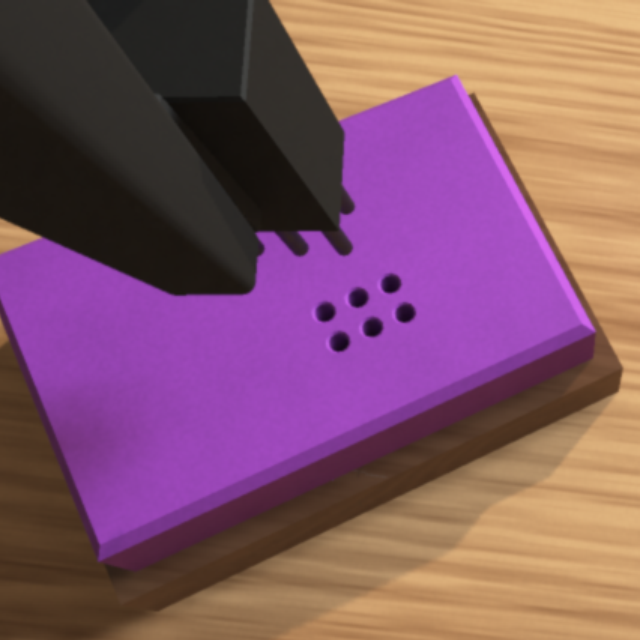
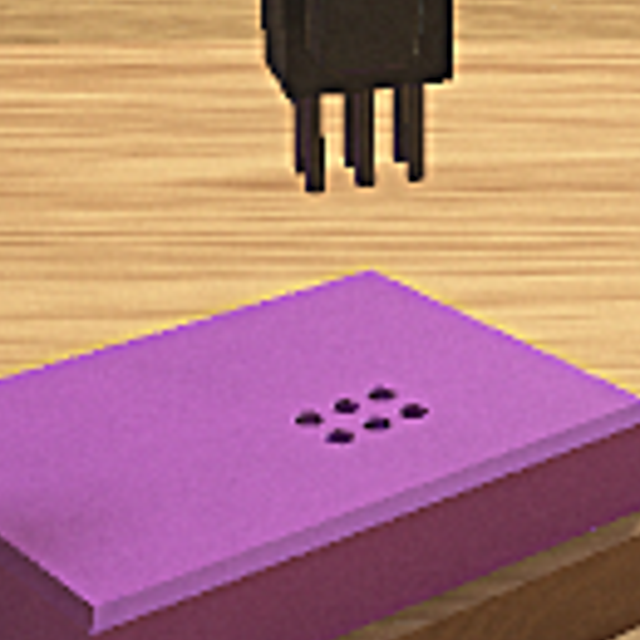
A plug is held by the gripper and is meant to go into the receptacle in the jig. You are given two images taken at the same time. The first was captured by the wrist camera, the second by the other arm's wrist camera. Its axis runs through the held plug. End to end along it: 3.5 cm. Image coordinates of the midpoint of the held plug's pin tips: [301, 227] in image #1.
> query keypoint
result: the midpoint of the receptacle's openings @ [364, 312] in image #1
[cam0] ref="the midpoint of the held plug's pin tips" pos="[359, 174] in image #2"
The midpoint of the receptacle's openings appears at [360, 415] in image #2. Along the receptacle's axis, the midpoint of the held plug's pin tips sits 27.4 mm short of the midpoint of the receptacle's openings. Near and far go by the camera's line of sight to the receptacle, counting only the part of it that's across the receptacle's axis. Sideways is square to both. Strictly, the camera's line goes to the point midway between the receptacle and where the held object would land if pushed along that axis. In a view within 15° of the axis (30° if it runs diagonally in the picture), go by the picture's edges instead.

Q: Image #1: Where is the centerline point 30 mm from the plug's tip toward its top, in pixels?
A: [175, 73]
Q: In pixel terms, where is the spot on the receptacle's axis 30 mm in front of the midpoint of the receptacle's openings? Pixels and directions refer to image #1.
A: [309, 210]
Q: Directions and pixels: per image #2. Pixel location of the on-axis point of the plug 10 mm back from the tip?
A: [357, 79]
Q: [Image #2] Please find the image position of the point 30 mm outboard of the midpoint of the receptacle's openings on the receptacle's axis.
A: [373, 145]
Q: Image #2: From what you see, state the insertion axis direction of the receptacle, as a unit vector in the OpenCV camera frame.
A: [-0.02, 0.89, 0.45]
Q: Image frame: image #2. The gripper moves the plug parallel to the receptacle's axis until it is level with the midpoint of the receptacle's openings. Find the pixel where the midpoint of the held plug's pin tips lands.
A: [348, 419]
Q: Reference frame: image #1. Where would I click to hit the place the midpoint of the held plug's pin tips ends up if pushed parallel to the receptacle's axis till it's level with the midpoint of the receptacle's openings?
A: [353, 318]
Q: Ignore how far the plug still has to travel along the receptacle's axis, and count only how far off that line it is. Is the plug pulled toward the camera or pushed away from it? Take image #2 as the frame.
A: pulled
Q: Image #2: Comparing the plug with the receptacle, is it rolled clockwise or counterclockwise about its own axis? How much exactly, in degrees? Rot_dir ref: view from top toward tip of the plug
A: Clockwise, 27°
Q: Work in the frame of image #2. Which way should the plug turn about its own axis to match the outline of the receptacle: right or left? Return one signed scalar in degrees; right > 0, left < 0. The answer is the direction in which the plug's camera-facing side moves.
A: 27
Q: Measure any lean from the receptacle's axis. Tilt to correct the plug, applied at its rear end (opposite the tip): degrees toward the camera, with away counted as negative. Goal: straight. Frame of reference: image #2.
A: -4°
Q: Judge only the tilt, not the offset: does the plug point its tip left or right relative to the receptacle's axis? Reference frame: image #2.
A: Right
